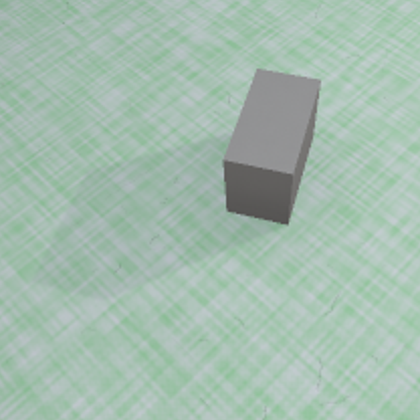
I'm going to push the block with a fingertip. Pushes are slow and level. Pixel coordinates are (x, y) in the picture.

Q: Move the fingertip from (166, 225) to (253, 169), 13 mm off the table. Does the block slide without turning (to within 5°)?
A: No
